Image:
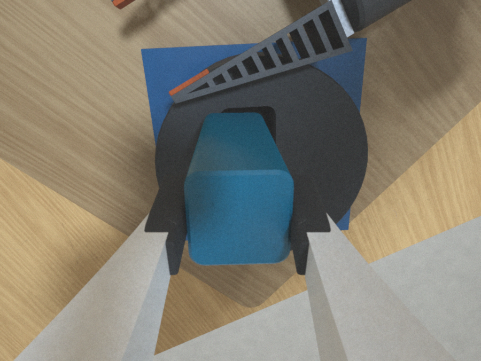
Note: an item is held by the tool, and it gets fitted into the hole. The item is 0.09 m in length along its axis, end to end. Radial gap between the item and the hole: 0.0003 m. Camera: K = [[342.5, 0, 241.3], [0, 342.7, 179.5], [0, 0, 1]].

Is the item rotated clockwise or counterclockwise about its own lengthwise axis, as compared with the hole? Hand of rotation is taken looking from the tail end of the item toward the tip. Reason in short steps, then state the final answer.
Across its tip, its midline runs from (207, 141) to (261, 141)
Matched to the hole, that would run from (207, 143) to (261, 140)
So it's rolled about 2° clockwise
Answer: clockwise
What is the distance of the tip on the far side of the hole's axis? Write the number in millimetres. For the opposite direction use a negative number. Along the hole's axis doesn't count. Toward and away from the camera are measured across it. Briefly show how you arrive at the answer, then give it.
Tip at (234, 141), hole at (248, 134)
Gap along the axis ≈ 14.8 mm
Pushed straight in, it lands at (233, 133)
Its miss has a component of 3.4 px closer to the camera
Scale that way ≈ 1.68 px/mm
Offset = 3.4 / 1.68 = 2.0 mm
Answer: -2.0
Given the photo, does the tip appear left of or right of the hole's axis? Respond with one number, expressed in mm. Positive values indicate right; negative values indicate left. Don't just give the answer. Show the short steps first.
Tip at (234, 141), hole at (248, 134)
Gap along the axis ≈ 14.8 mm
Pushed straight in, it lands at (233, 133)
Its miss has a component of 14.8 px left
Scale that way ≈ 1.73 px/mm
Offset = 14.8 / 1.73 = 8.6 mm
Answer: -8.6
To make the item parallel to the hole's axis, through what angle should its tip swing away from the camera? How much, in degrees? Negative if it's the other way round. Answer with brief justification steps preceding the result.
Tip at (234, 141)
50 mm back along its center line: (236, 174)
If it were straight, that would be at (237, 179)
The difference has a component of 5.2 px closer to the camera
At about 2.28 px/mm, that's 5.2 / 2.28 = 2.3 mm
Its tail end leans asin(2.3 / 50) = 3° that way, so its tip points farther from the camera
Answer: -3
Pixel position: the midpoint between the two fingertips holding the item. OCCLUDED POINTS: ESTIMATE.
(238, 188)
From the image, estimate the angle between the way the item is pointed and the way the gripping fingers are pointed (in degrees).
9 degrees
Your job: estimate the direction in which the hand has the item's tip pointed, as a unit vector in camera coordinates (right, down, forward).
[-0.04, -0.36, 0.93]
